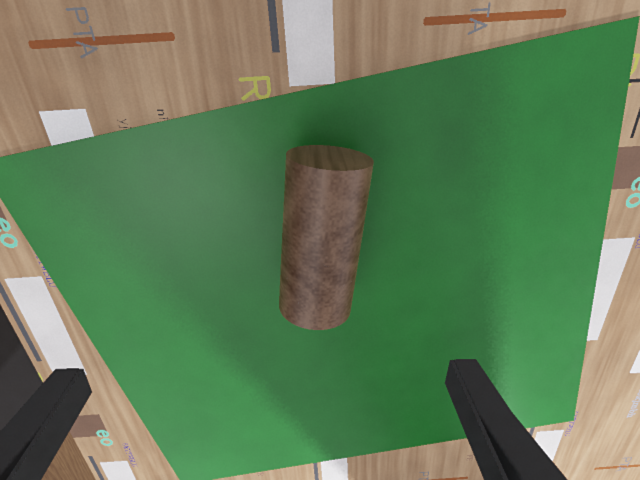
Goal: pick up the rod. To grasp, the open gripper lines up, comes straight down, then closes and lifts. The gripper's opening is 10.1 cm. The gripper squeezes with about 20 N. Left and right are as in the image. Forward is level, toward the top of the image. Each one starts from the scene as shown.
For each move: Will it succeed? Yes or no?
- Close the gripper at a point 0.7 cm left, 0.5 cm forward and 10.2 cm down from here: Yes
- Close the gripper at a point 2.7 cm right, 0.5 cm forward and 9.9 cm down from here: Yes
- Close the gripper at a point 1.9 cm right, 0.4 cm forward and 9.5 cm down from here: Yes
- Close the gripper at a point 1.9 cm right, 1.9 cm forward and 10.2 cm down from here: Yes
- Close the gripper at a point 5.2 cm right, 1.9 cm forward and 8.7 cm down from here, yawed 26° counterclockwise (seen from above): No
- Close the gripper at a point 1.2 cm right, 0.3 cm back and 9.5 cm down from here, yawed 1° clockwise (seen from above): Yes
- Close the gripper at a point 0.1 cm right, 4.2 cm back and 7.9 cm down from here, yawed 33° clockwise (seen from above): No
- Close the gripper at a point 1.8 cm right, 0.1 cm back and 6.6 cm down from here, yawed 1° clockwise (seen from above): No
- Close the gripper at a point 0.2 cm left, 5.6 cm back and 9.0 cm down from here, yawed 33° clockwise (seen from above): No
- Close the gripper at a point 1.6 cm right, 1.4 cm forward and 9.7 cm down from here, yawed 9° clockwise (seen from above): Yes
